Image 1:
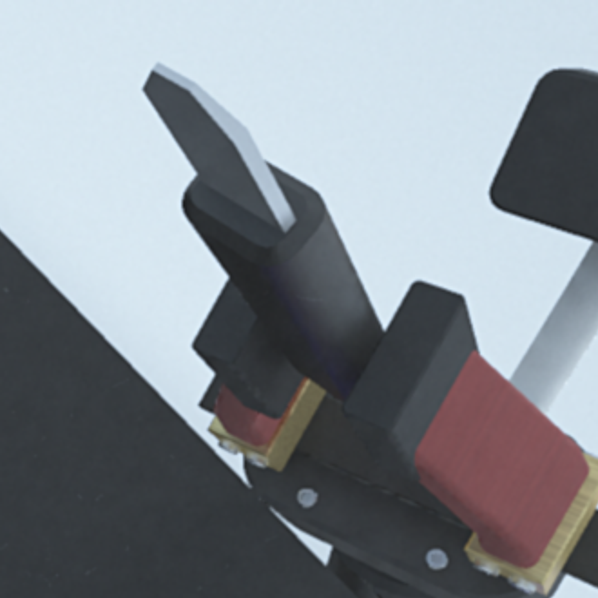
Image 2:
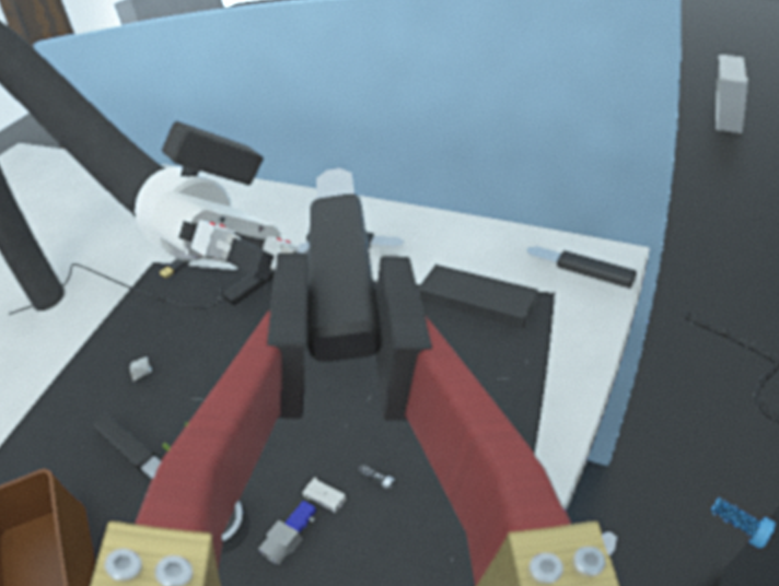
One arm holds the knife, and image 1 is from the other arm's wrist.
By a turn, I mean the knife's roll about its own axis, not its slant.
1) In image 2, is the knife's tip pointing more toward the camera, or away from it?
Away
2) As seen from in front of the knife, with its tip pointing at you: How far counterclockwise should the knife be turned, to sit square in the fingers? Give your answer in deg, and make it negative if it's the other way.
12
